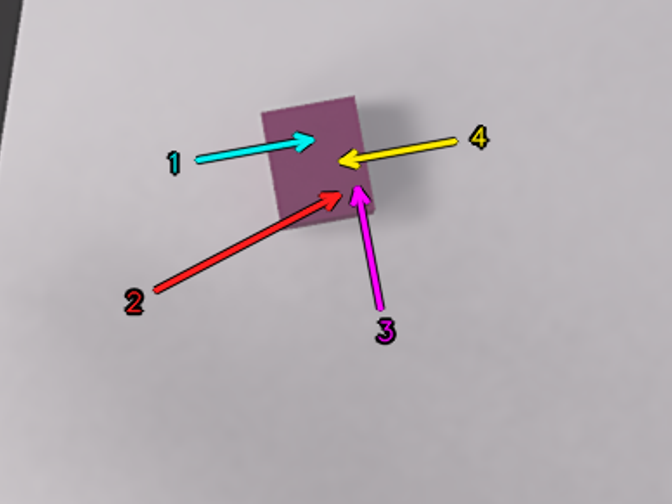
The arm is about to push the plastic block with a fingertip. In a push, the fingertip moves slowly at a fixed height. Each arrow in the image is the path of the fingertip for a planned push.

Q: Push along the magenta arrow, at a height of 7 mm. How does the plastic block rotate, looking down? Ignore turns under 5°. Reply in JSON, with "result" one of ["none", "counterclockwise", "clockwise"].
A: {"result": "counterclockwise"}
